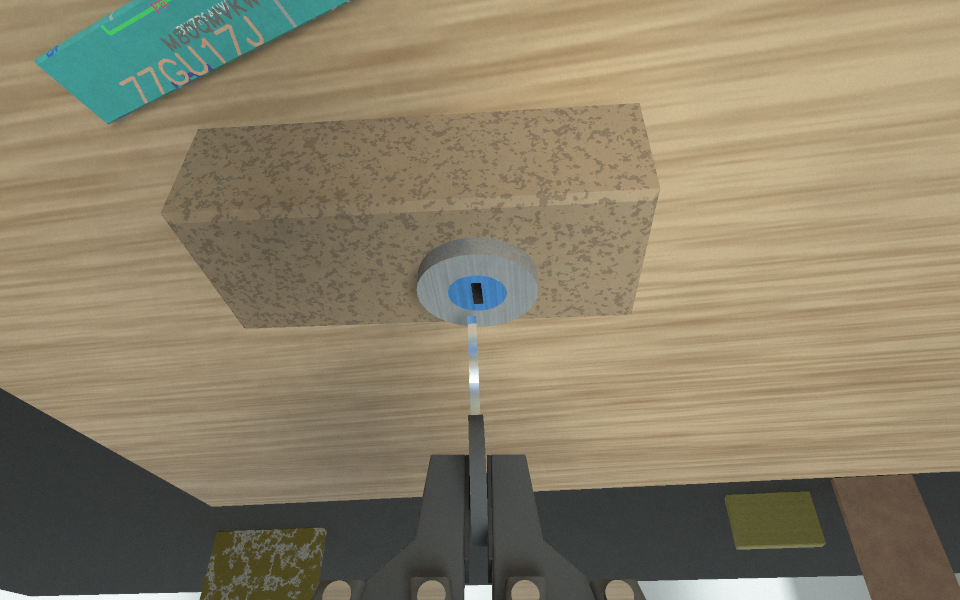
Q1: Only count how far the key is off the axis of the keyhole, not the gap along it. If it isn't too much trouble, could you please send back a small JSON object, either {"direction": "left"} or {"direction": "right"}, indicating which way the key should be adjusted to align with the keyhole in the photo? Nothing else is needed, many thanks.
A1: {"direction": "right"}
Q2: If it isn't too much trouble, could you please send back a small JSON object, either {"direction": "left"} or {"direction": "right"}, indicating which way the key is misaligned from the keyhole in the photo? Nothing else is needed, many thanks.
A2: {"direction": "left"}
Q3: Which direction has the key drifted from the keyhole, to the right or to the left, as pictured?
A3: It has drifted to the left.
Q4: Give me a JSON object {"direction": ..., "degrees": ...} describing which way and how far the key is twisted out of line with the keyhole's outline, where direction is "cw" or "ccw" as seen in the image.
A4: {"direction": "cw", "degrees": 4}
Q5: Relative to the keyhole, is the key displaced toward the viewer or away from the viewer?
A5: Away from the viewer
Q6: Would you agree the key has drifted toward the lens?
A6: No
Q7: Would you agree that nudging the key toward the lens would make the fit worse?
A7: No
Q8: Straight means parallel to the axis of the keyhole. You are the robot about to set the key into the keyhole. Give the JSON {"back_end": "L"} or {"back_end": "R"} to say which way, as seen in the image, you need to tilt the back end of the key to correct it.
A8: {"back_end": "L"}
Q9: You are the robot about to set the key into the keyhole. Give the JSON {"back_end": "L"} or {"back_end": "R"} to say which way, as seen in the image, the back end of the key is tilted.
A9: {"back_end": "R"}
